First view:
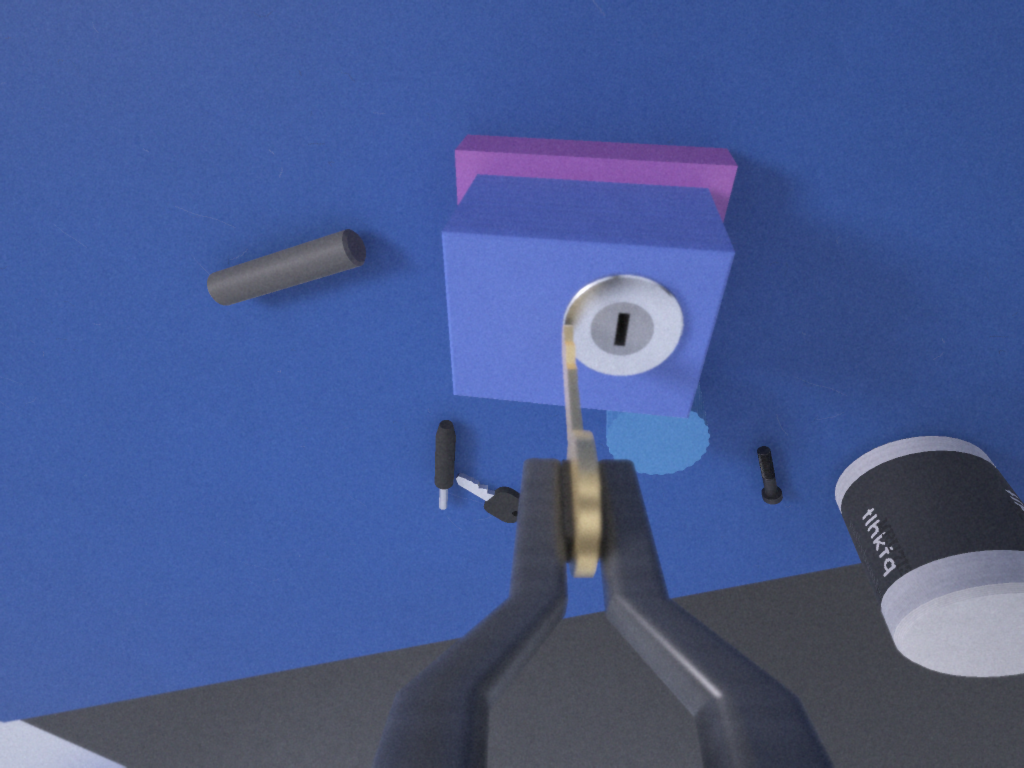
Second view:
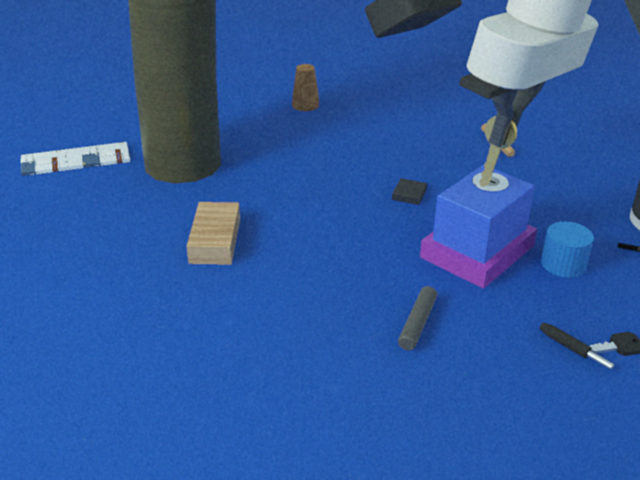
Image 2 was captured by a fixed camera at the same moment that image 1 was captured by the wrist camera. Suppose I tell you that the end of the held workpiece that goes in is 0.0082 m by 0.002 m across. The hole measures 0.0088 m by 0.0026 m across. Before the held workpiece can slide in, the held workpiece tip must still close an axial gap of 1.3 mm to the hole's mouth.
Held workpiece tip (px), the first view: (566, 329)
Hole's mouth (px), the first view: (621, 329)
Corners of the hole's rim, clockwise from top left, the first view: (618, 312), (630, 313), (625, 346), (613, 345)
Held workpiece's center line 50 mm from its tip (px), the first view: (582, 527)
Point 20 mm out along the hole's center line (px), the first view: (623, 384)
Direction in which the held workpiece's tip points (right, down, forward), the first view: [0.01, -0.71, 0.70]
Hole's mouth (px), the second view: (490, 181)
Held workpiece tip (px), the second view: (482, 186)
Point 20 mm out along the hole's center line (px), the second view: (494, 157)
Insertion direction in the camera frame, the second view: [-0.01, 0.82, 0.58]
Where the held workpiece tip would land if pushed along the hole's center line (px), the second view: (481, 187)
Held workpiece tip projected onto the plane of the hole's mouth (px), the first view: (567, 326)
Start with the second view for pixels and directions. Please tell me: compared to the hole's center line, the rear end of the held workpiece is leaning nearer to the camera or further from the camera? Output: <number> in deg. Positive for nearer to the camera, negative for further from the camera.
-3
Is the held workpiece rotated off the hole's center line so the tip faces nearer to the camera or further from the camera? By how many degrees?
Nearer, 3°
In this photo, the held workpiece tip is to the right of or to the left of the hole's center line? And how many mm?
Left, 5.6 mm
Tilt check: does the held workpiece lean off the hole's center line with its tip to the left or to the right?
Left
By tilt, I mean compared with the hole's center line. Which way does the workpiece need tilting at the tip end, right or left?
Right
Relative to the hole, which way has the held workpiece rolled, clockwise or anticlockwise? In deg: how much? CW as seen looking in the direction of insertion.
0°
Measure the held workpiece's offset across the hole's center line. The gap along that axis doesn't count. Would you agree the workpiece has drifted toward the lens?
Yes
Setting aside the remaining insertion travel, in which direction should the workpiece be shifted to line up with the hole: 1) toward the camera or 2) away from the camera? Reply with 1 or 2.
2
